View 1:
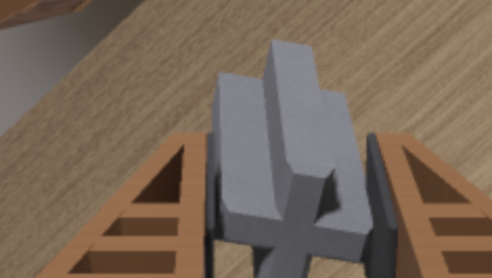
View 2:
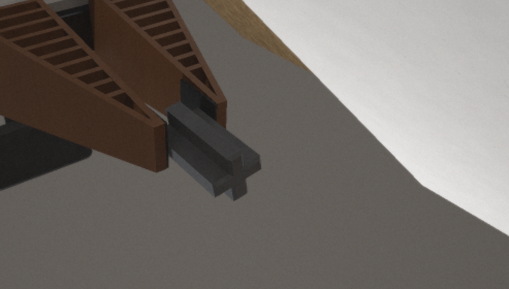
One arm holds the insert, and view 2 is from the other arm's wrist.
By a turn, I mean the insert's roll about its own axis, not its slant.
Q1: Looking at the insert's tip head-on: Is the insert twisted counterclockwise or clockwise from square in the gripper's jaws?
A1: counterclockwise

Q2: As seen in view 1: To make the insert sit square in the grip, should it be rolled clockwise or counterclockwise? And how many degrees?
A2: counterclockwise, 11.0 degrees

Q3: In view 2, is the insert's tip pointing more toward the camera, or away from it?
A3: toward
